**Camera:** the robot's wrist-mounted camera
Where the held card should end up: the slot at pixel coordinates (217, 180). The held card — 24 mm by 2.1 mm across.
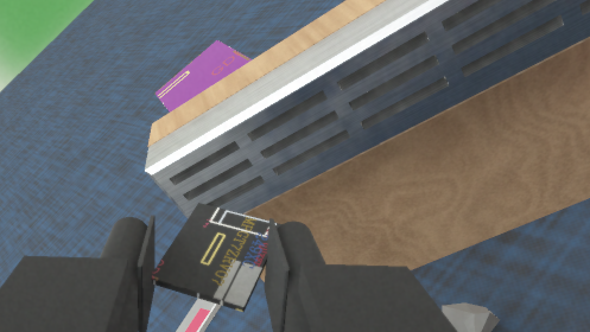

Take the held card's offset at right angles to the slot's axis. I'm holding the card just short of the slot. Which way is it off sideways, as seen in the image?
Right.
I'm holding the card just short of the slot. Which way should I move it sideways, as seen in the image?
Left.
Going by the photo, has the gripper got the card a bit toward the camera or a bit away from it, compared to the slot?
A bit toward the camera, 9.0 mm.
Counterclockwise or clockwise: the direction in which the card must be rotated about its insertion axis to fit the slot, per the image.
counterclockwise
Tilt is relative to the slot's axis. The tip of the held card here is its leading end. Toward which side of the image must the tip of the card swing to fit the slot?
Left
